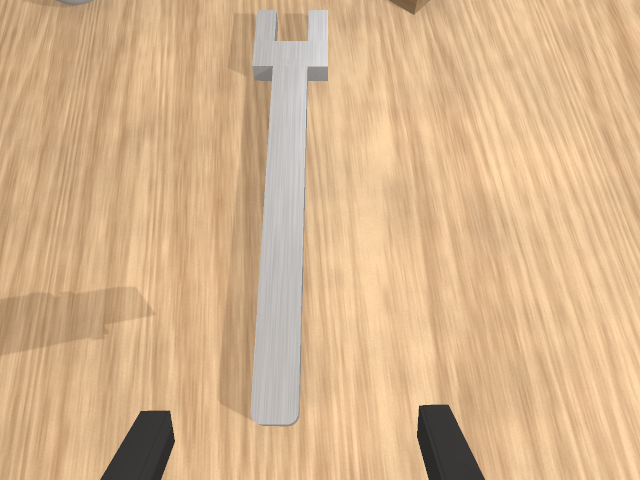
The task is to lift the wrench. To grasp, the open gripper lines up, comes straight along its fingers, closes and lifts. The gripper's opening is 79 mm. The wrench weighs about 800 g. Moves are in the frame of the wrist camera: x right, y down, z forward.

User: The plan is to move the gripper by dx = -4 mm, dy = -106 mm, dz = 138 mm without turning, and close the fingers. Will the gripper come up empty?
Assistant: No

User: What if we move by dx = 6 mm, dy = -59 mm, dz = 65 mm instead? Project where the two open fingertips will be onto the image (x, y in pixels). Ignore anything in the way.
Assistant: (229, 241) and (401, 237)

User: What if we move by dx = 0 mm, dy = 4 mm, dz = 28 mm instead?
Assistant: (195, 406) and (402, 402)
